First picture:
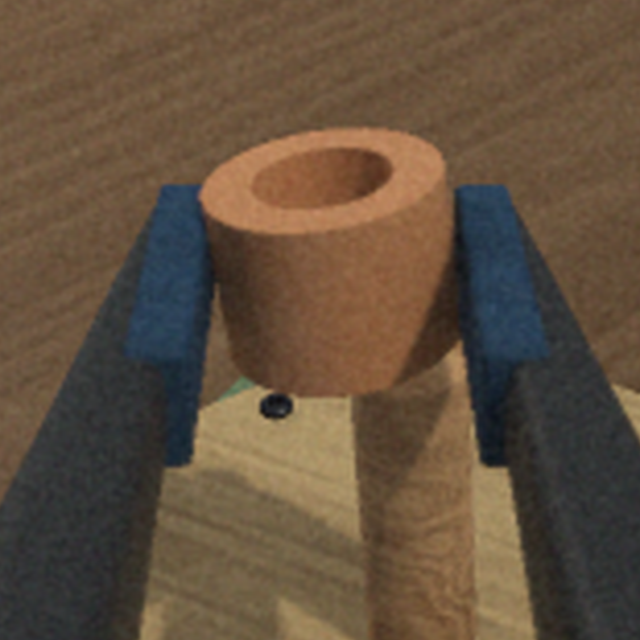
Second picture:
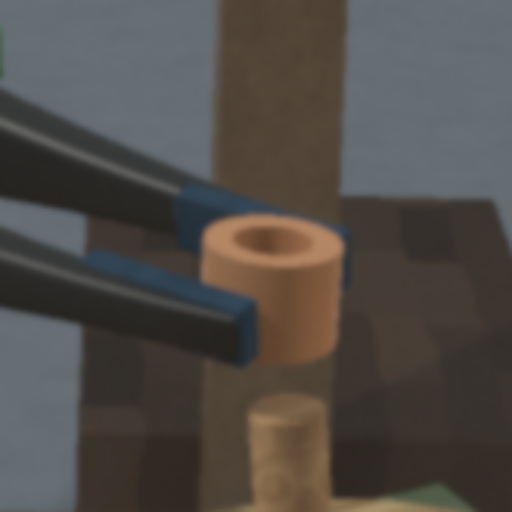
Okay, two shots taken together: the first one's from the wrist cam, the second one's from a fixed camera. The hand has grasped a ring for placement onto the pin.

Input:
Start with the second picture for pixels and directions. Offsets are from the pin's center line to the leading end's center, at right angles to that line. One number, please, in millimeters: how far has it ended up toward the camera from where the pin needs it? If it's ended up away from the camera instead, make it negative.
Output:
-10.6 mm

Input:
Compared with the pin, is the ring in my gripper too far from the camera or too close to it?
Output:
It's too far from the camera.

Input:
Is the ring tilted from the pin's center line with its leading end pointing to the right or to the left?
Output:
Left

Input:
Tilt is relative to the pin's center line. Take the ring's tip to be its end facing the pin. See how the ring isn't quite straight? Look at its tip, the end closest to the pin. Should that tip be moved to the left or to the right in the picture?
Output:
Right

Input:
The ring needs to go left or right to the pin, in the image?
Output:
Right

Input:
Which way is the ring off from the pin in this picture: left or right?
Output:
left

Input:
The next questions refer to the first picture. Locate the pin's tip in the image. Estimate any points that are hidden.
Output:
(408, 361)

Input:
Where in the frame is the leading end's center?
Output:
(346, 335)

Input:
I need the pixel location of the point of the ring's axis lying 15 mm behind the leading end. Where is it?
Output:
(328, 218)

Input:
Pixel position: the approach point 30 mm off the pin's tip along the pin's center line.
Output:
(397, 146)

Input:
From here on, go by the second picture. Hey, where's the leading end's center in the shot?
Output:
(266, 337)

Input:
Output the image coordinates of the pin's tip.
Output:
(286, 409)

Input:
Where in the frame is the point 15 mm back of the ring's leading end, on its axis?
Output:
(271, 265)

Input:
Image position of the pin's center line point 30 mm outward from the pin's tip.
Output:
(277, 262)

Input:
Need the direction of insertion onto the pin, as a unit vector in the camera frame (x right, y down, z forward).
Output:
[0.08, 0.97, 0.23]

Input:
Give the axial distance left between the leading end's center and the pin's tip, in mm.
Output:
10.4

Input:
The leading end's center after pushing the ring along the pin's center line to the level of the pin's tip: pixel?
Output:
(269, 388)

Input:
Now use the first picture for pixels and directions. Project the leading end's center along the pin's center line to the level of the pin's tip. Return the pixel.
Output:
(351, 408)

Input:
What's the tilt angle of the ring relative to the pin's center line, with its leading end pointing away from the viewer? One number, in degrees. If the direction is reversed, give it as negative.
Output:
-6

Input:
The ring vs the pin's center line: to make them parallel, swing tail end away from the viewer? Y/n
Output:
No

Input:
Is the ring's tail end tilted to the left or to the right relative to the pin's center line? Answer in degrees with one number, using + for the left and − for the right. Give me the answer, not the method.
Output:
4

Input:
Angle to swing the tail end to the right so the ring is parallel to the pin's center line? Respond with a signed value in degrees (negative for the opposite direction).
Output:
4

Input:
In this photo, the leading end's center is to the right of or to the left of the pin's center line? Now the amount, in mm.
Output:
7.1 mm left
